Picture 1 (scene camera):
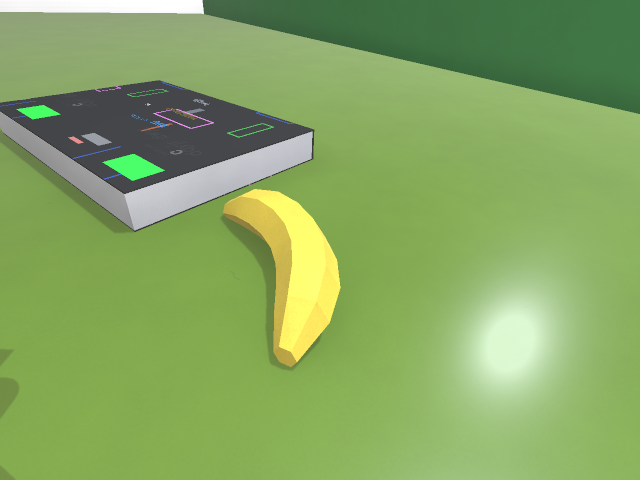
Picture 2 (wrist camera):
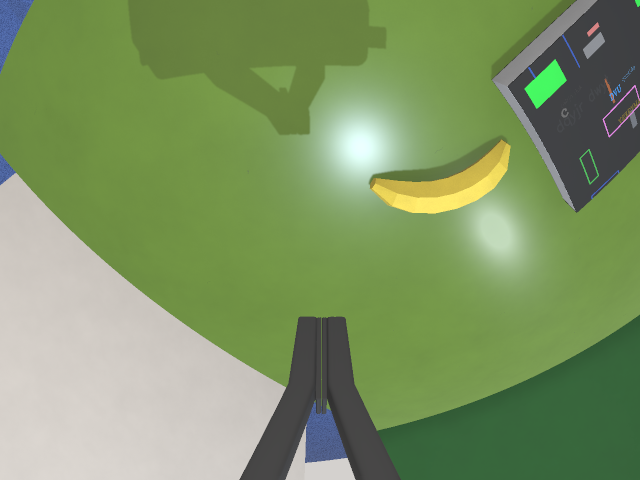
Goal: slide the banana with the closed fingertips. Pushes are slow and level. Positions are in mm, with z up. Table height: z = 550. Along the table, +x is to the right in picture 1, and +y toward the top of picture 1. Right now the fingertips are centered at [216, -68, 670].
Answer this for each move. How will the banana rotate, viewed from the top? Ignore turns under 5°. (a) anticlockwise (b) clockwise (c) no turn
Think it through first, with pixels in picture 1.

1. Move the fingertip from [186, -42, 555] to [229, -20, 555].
Center of mass: [287, 246]
Path: [205, 376] to [338, 326]
Looking along the push, its line passes 47 mm right of the center of mass.
Pushing on the right turns it counterclockwise.
Answer: a
